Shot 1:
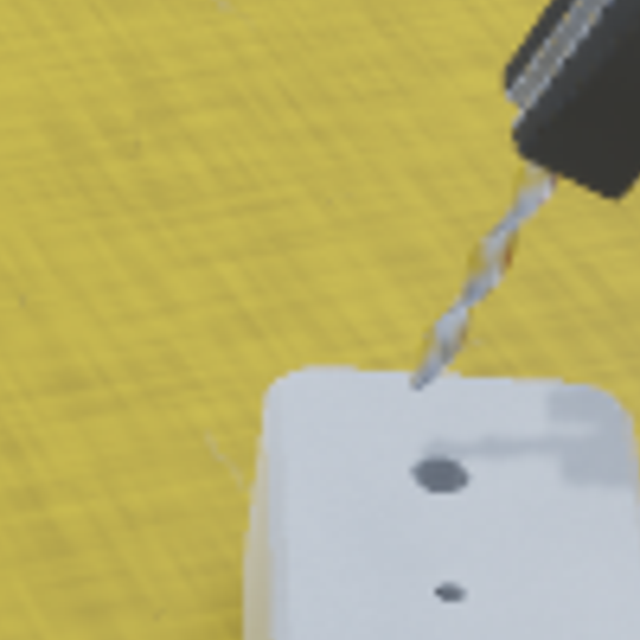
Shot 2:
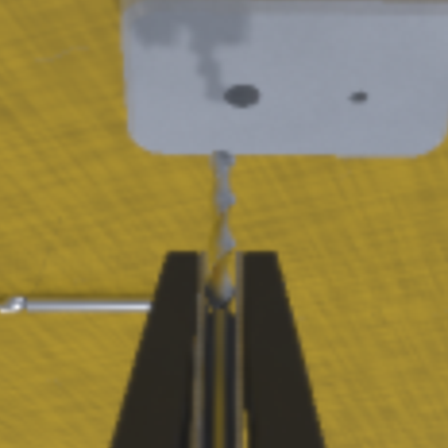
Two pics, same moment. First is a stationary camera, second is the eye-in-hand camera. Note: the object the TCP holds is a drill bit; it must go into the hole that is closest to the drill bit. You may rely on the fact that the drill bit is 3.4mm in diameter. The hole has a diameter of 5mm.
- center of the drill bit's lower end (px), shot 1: [419, 380]
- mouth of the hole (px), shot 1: [440, 475]
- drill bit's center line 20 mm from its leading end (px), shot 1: [527, 194]
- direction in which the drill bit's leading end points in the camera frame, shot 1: [-0.30, 0.72, 0.63]
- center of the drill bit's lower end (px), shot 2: [223, 156]
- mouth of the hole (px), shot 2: [242, 96]
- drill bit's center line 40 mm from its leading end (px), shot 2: [220, 371]
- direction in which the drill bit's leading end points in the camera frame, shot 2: [0.00, -0.67, 0.74]
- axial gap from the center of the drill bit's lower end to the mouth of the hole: 8 mm
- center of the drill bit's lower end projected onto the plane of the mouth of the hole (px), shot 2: [223, 108]
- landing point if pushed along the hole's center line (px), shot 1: [407, 455]
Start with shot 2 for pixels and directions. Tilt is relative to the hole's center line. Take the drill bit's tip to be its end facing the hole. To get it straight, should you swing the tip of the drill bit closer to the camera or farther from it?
closer
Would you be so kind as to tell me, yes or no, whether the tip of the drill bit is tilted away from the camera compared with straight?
Yes
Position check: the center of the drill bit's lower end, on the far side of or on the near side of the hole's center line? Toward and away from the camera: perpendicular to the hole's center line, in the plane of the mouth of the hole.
far side
